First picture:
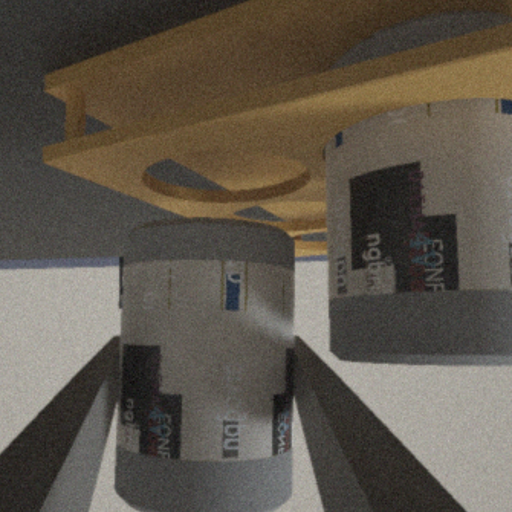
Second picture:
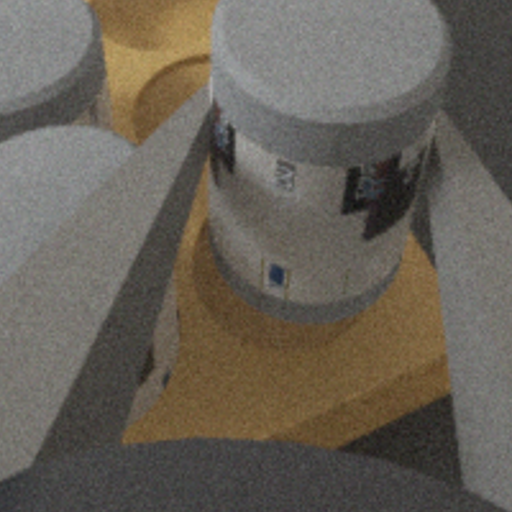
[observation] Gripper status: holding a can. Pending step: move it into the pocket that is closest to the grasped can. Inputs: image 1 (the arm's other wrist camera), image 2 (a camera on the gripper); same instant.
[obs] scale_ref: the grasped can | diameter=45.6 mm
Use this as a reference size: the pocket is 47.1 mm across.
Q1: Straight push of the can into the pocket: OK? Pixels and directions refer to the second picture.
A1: Not yet. Move the can 4.4 mm to the left and 3.8 mm away from the viewer. Then slide it straight in.
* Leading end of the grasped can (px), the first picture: (209, 235)
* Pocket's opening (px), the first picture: (225, 180)
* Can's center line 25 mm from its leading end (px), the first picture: (207, 327)
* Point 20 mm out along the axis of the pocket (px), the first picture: (226, 251)
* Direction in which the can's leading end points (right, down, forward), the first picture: [0.03, -1.00, 0.09]
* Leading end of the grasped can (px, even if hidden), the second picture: (305, 234)
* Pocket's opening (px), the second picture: (285, 258)
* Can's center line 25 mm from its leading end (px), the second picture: (314, 167)
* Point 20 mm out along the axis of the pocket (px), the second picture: (288, 209)
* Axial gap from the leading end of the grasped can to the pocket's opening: 16.2 mm
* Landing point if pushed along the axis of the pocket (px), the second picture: (302, 273)
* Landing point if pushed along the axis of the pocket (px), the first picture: (209, 176)
